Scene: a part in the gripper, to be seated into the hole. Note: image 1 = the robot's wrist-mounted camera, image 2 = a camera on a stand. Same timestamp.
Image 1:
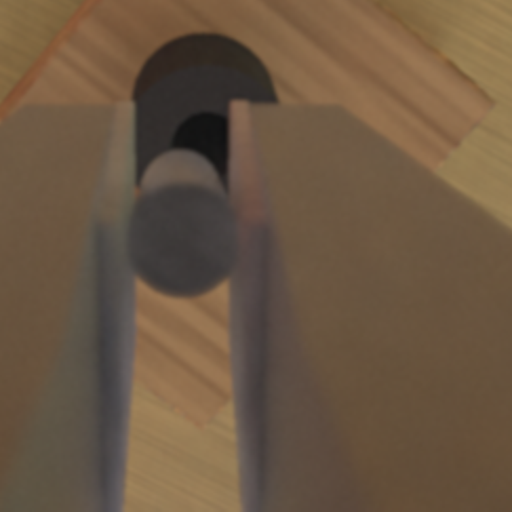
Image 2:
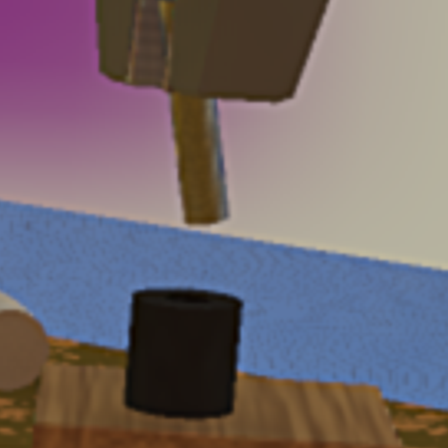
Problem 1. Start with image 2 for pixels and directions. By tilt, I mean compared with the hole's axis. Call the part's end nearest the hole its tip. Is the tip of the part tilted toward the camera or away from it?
away
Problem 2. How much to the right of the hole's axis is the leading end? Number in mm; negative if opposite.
1.7
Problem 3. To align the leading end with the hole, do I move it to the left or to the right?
Left
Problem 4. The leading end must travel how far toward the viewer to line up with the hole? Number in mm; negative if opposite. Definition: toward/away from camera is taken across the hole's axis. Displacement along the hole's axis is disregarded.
-1.8
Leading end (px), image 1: [180, 188]
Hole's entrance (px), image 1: [206, 146]
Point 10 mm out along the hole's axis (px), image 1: [209, 180]
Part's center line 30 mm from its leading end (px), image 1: [182, 236]
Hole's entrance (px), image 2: [187, 298]
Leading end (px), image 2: [206, 218]
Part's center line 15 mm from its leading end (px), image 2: [194, 113]
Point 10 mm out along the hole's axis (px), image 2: [193, 227]
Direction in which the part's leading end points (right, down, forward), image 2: [0.16, 0.90, 0.40]
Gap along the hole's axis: 11.7 mm
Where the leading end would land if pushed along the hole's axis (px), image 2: [199, 301]
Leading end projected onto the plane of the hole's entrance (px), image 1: [180, 147]
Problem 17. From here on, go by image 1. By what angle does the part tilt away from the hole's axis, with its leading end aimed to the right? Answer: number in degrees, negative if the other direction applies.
-1
